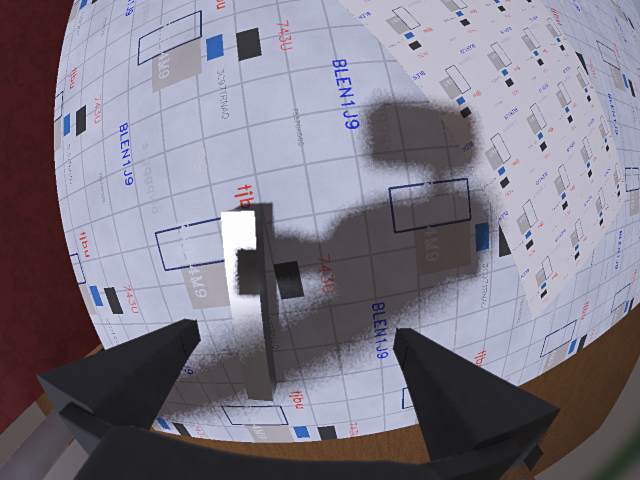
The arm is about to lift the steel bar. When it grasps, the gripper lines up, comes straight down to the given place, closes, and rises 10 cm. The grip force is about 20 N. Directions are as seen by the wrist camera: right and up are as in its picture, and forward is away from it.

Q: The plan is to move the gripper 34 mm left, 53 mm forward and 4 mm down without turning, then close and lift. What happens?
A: It's held firmly, and lifts cleanly.

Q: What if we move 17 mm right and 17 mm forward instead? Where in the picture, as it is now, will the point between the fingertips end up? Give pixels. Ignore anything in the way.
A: [331, 326]

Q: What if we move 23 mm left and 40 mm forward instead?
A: [261, 312]

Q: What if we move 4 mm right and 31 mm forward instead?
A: [306, 317]

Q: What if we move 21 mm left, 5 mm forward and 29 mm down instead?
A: [253, 385]

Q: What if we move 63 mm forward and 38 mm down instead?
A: [303, 355]

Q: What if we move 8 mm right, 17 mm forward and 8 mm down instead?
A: [312, 340]

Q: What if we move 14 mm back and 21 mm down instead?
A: [291, 398]
